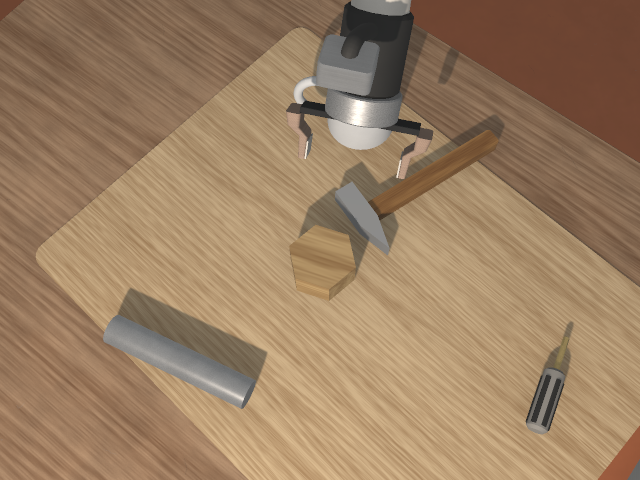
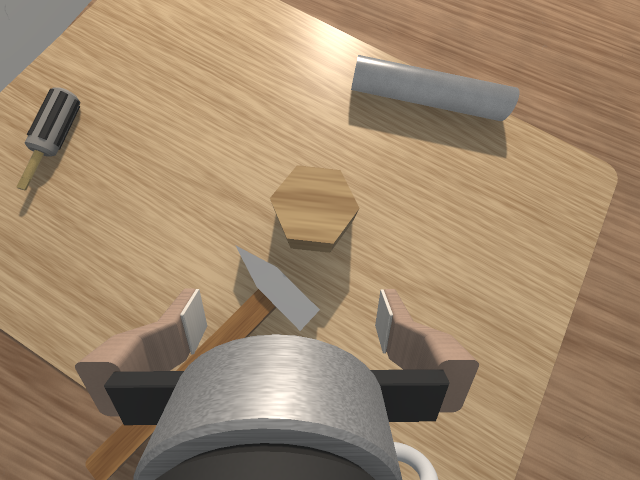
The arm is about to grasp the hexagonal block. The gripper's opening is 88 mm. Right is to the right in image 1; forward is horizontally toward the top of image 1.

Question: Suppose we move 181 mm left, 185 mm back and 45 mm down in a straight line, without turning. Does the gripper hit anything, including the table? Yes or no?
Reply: No
